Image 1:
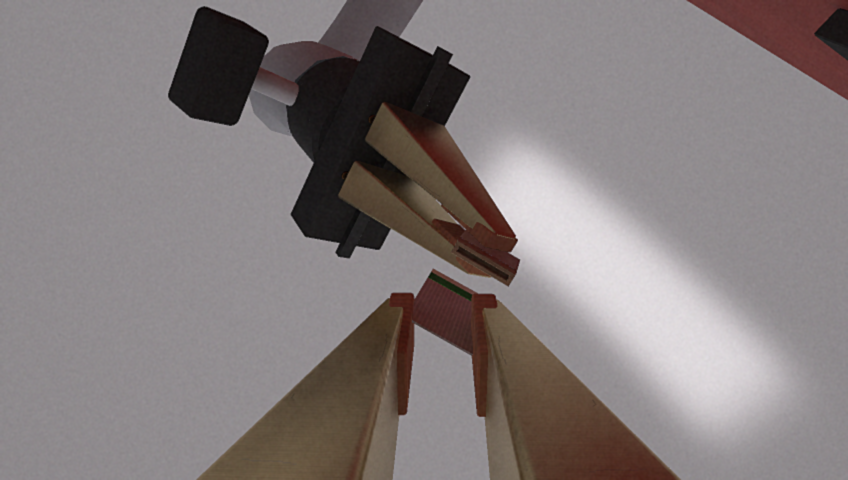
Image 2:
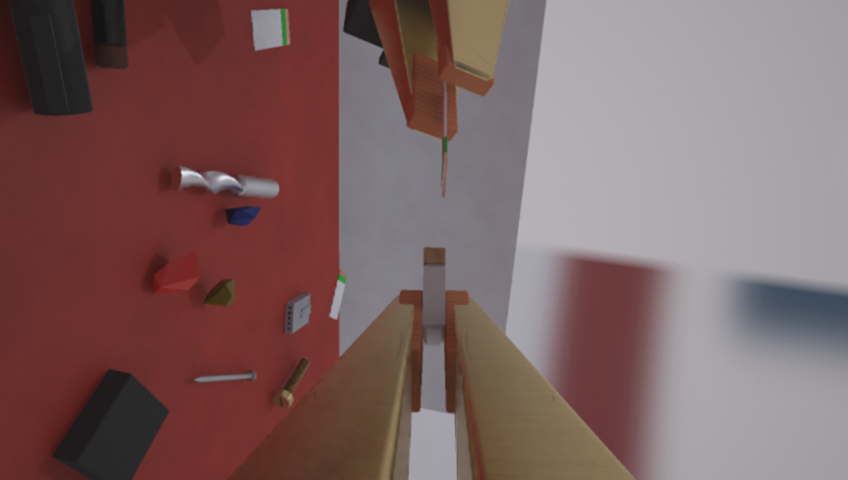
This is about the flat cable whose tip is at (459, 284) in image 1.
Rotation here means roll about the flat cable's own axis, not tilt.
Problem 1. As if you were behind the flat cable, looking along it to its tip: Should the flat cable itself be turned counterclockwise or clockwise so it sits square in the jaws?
Counterclockwise

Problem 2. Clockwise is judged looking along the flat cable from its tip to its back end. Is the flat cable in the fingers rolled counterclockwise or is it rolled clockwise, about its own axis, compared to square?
Counterclockwise

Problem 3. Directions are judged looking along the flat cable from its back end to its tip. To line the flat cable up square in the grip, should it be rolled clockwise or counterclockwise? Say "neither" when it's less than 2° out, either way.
Counterclockwise

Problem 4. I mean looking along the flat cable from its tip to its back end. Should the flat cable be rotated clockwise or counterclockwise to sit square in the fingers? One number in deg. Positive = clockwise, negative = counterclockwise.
26.9

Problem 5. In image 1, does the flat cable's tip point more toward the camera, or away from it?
Away
